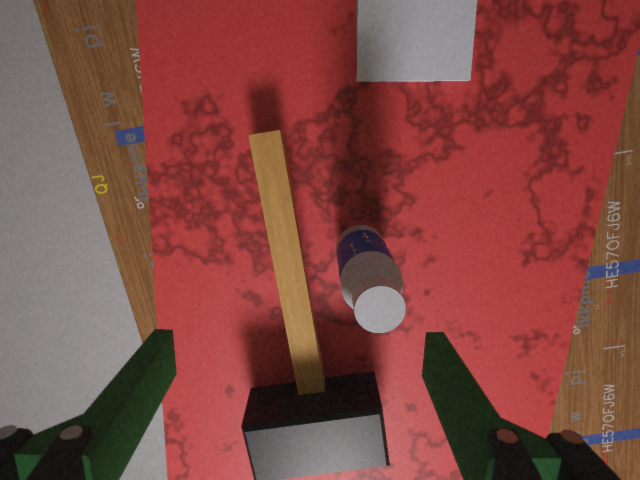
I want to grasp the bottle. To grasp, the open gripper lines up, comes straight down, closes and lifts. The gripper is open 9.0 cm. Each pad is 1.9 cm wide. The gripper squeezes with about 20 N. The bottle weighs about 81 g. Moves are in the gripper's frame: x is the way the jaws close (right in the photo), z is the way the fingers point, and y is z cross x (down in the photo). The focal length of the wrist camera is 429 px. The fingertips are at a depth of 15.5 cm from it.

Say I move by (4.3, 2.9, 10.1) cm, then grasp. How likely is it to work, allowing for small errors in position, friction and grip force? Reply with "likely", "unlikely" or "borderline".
borderline

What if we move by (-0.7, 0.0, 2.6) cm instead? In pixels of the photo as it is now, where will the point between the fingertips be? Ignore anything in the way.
(285, 319)

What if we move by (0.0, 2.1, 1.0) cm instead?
(300, 385)
